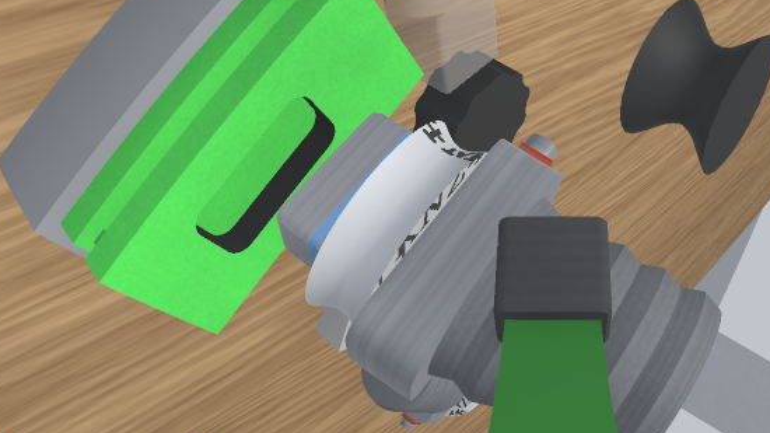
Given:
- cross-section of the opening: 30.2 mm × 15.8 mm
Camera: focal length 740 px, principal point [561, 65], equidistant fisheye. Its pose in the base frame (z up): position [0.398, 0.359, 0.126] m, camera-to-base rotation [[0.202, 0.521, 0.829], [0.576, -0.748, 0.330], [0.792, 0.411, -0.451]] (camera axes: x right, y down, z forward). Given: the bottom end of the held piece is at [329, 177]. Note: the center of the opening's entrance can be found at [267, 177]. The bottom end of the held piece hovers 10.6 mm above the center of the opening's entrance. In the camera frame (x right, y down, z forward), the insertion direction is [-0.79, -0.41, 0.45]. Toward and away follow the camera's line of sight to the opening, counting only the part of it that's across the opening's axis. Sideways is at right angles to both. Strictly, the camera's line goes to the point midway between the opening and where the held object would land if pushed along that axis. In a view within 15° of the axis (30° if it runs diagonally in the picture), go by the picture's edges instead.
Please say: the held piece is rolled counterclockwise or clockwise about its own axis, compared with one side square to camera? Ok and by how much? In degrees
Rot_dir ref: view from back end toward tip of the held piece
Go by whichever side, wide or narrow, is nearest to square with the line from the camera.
22 degrees clockwise
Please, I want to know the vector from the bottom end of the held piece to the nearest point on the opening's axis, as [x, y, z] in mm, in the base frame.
[0.2, -6.9, 0.0]
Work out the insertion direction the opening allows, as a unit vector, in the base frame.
[0.00, 0.00, -1.00]
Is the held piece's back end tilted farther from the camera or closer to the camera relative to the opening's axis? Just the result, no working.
Farther
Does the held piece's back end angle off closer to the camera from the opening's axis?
No
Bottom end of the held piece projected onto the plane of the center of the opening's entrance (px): [291, 146]
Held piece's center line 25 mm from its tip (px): [452, 261]
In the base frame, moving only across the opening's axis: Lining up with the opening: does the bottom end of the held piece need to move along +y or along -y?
-y
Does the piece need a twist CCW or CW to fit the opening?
It needs a 19° twist CCW.
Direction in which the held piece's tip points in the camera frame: [-0.85, -0.49, 0.19]
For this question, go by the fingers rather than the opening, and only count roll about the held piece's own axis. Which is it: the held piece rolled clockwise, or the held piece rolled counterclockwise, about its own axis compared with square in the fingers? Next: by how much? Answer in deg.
2 degrees counterclockwise
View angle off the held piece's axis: 69 degrees
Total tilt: 16 degrees
